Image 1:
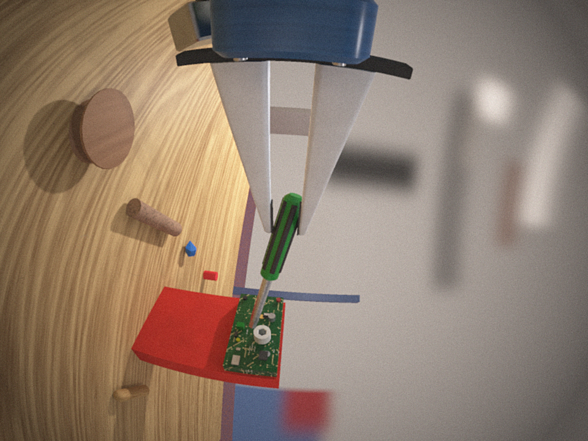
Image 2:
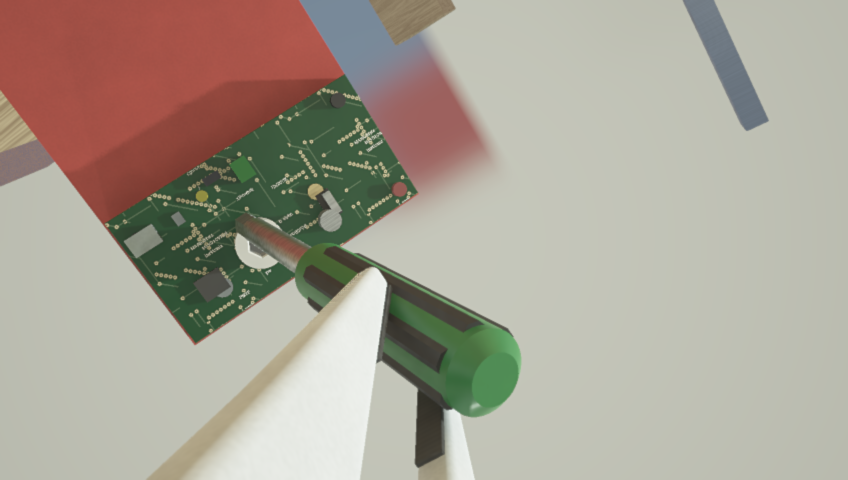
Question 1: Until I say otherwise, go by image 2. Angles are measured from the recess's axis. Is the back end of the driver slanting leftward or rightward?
It slants rightward.

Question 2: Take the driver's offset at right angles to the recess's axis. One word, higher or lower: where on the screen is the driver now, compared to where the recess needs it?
higher

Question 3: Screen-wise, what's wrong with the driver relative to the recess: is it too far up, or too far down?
It's too far up on the screen.

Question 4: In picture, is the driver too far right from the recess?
No

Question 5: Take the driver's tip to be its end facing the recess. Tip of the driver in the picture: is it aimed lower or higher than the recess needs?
higher

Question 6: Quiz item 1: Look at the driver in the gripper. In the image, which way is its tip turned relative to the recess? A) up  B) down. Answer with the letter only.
A
